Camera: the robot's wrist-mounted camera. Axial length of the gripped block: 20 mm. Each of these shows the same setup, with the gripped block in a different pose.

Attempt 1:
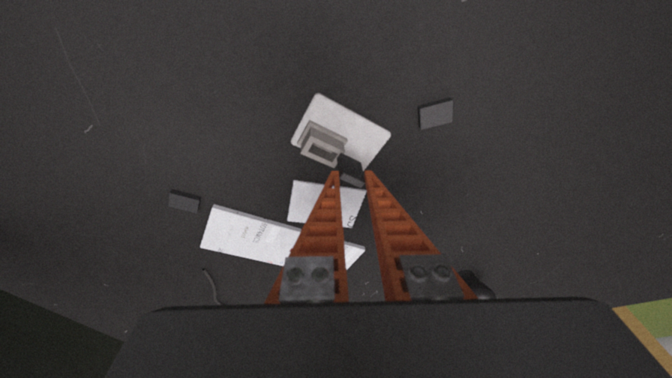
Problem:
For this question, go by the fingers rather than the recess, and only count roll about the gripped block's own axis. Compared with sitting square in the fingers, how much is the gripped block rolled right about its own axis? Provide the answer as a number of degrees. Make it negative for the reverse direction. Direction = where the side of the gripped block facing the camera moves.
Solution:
+30
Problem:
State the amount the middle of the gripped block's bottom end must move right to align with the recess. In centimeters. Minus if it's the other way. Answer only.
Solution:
-1.51
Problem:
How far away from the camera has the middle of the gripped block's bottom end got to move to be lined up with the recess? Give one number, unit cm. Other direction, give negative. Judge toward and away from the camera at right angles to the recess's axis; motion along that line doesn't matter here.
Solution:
-0.46
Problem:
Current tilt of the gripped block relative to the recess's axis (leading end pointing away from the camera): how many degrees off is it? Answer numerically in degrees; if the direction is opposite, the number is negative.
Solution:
0
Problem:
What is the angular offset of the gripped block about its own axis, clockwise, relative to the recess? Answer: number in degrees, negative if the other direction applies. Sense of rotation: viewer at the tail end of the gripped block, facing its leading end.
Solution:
+1
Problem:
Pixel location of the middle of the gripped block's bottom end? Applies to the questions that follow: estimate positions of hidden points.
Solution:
[348, 159]
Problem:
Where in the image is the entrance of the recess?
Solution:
[322, 152]
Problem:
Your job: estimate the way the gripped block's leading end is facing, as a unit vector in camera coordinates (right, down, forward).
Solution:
[-0.06, -0.65, 0.76]
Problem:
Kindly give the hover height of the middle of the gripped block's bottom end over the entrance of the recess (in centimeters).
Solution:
0.41

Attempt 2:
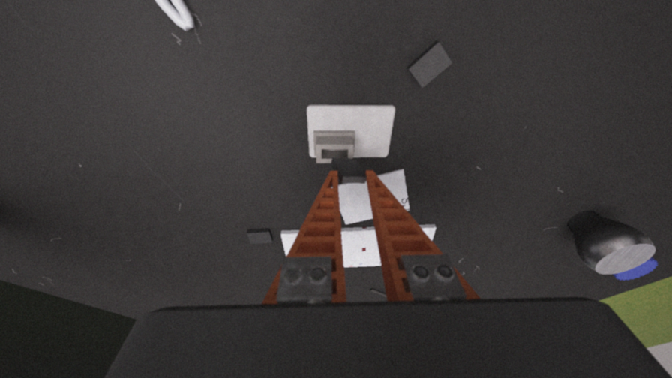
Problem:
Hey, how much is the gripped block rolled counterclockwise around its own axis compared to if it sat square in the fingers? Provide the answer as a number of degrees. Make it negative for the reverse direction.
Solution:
-13
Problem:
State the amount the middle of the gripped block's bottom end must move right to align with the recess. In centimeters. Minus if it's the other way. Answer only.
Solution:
-0.45
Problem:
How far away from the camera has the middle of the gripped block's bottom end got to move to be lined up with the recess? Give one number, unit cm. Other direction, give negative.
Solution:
+0.11
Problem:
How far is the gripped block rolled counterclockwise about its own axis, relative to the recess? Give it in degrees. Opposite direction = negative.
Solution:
-13
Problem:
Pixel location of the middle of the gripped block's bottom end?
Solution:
[342, 161]
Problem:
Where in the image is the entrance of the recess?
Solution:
[334, 154]
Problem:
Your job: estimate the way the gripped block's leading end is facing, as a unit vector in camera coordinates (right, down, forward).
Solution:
[-0.31, -0.59, 0.75]
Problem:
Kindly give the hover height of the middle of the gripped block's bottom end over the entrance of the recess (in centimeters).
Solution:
1.07

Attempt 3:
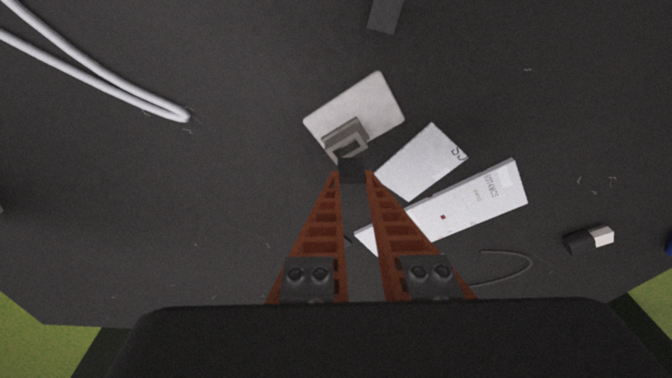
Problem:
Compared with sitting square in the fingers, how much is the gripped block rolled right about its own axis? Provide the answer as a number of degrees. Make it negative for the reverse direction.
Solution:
0
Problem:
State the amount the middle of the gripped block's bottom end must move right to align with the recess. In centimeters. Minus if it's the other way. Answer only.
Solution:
-0.12
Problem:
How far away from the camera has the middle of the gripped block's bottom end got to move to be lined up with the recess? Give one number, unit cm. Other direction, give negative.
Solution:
-0.25
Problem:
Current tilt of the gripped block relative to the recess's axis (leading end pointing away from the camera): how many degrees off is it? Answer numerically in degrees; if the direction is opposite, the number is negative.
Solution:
+2
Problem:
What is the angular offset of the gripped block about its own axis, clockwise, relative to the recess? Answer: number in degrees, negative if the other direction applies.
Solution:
+34
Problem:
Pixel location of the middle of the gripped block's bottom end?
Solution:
[349, 160]
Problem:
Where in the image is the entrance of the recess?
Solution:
[346, 149]
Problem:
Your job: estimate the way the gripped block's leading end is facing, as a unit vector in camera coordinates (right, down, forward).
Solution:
[-0.03, -0.63, 0.78]
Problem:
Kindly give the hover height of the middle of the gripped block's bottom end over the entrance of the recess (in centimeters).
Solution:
0.94
